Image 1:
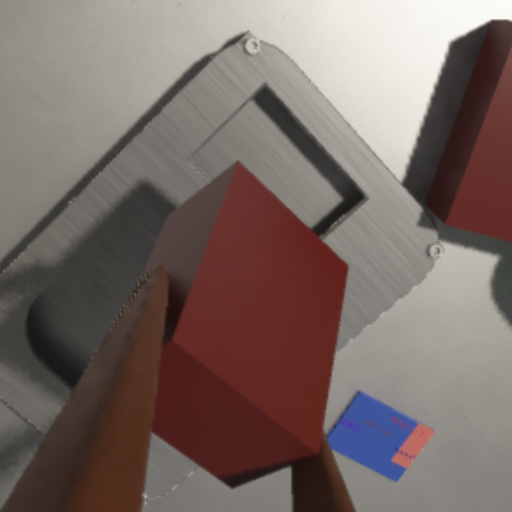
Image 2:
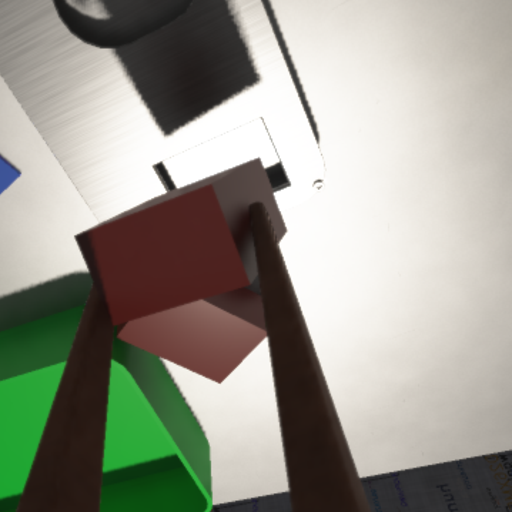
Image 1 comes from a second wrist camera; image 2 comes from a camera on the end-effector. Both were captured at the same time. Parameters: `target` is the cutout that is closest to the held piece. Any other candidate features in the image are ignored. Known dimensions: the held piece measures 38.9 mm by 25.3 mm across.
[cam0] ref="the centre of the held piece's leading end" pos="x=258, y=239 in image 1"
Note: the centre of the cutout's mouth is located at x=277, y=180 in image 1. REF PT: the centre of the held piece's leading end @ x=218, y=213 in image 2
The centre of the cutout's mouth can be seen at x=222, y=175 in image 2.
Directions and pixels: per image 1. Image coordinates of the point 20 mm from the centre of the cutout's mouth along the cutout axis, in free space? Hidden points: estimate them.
x=281, y=195
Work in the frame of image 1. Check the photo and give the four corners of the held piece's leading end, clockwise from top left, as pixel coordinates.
x=168, y=214, x=238, y=160, x=349, y=265, x=276, y=307
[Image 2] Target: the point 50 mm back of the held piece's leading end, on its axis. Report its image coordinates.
x=167, y=252
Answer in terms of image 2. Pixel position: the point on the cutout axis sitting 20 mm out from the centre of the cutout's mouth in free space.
x=225, y=201
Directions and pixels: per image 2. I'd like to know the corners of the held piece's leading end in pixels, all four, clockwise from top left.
x=153, y=197, x=260, y=156, x=288, y=231, x=181, y=266
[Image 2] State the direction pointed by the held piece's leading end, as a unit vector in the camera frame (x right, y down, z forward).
[0.31, -0.26, 0.91]
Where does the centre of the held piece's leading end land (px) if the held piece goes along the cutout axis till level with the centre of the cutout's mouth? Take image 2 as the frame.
x=213, y=156
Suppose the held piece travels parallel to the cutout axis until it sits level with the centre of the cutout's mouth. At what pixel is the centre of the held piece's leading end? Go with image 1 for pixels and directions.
x=254, y=201
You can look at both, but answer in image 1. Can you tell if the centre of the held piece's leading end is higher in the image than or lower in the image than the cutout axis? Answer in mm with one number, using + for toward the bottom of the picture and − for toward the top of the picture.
6.3
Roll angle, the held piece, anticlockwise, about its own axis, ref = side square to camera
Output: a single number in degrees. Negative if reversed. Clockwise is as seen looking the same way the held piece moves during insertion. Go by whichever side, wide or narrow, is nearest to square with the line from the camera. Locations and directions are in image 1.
-32
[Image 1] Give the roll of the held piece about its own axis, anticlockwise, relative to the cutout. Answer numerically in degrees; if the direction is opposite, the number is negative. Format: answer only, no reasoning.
0
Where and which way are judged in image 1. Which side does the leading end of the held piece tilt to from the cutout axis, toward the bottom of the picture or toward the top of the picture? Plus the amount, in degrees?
up, 23°
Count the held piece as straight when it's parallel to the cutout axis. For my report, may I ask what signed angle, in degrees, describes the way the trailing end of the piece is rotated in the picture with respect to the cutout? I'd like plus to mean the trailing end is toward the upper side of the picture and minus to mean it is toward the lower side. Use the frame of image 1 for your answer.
-23°
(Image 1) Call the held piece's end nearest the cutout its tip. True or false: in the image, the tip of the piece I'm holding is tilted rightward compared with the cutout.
True
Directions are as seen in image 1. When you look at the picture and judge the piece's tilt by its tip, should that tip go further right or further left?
The tip should go further left.
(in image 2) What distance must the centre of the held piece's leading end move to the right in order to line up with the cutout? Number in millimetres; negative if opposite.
2.8
